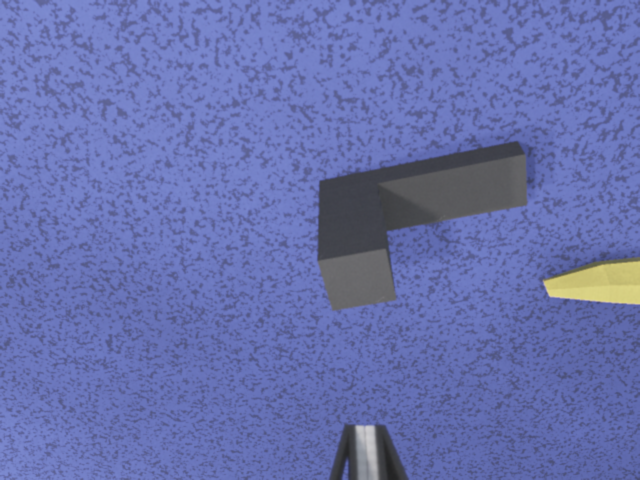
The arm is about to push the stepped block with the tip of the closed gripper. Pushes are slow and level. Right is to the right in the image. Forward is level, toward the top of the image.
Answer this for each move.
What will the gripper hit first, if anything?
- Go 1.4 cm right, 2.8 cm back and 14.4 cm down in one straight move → The stepped block
